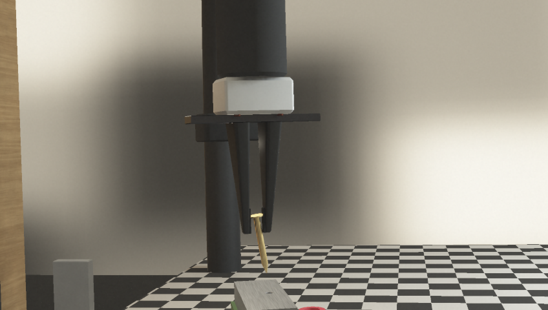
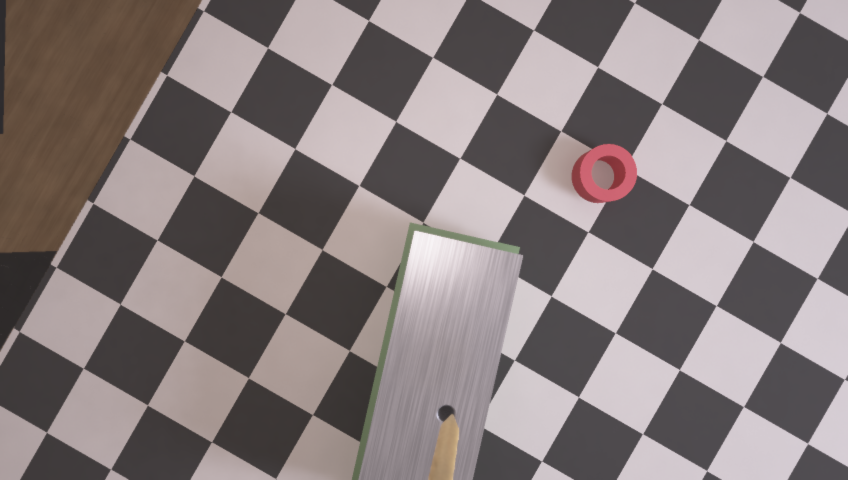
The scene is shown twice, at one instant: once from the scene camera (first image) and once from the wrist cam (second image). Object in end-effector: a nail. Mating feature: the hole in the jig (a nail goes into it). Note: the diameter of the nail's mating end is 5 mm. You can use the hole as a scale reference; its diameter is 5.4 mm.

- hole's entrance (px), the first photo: (269, 292)
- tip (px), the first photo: (266, 272)
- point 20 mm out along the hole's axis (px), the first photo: (268, 266)
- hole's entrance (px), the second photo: (446, 414)
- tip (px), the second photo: (452, 415)
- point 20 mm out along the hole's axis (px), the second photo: (451, 451)
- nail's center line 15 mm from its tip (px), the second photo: (446, 447)
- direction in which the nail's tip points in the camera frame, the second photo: [0.17, -0.03, 0.98]
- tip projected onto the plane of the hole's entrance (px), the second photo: (448, 393)
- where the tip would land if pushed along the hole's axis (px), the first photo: (267, 291)
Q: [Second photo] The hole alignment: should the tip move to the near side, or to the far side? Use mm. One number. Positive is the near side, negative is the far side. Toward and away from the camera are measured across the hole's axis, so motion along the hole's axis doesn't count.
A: -6.5
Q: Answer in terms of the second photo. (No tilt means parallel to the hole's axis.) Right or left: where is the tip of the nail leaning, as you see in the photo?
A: right
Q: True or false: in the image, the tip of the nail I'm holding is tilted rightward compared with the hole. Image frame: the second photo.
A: True
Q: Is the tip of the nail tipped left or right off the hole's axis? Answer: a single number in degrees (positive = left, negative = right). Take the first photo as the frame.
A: -9
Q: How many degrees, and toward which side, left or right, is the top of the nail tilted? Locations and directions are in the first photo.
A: 9 degrees, left
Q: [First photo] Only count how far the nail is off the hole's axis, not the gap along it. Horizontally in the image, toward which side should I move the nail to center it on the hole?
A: The right.
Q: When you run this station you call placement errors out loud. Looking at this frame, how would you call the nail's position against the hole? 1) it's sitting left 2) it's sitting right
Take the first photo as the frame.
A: 1
